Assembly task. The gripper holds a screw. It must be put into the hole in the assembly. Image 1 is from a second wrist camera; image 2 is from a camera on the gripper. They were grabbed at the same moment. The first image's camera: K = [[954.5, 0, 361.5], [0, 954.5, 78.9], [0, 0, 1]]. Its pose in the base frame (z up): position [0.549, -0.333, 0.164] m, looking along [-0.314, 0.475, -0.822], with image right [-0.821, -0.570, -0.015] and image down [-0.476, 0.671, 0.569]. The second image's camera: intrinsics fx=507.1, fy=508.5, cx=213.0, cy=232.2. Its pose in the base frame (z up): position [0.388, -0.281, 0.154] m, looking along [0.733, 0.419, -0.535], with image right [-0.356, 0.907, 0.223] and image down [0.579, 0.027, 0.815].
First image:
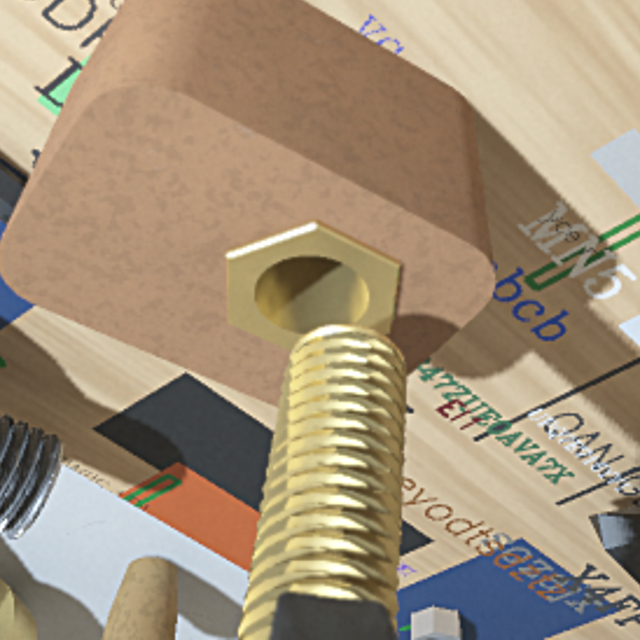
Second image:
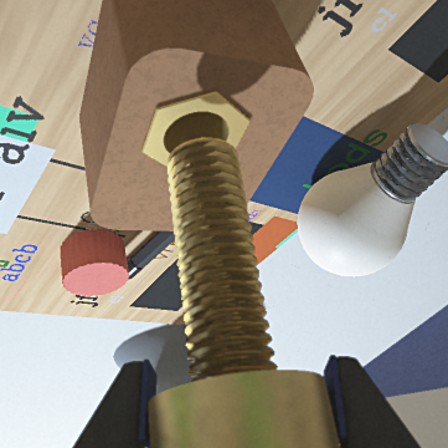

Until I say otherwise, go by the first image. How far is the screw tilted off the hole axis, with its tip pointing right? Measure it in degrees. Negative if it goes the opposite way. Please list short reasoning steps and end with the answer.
Tip at (347, 366)
30 mm back along its center line: (329, 528)
If it were straight, that would be at (341, 544)
The difference has a component of 12.7 px left
At about 7.3 px/mm, that's 12.7 / 7.3 = 1.7 mm
Its back end leans asin(1.7 / 30) = 3° that way, so its tip points right
Answer: 3
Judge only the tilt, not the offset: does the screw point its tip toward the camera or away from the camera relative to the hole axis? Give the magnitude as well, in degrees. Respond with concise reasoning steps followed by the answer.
Tip at (347, 366)
30 mm back along its center line: (329, 528)
If it were straight, that would be at (341, 544)
The difference has a component of 13.0 px toward the camera
At about 4.02 px/mm, that's 13.0 / 4.02 = 3.2 mm
Its back end leans asin(3.2 / 30) = 6° that way, so its tip points away from the camera
Answer: away, 6 degrees
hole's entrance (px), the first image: (311, 296)
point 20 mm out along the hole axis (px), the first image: (304, 391)
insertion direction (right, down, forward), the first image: [0.02, -0.57, 0.82]
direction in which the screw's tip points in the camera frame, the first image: [0.07, -0.47, 0.88]
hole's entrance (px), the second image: (196, 137)
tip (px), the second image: (202, 159)
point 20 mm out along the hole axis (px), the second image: (211, 188)
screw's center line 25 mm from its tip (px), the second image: (213, 238)
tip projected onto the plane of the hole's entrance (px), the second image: (191, 121)
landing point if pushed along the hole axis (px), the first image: (349, 298)
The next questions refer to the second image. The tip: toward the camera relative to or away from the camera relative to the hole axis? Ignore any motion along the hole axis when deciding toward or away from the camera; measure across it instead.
toward
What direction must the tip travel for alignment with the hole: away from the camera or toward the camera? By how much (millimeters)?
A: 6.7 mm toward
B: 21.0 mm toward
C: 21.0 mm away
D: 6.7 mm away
D
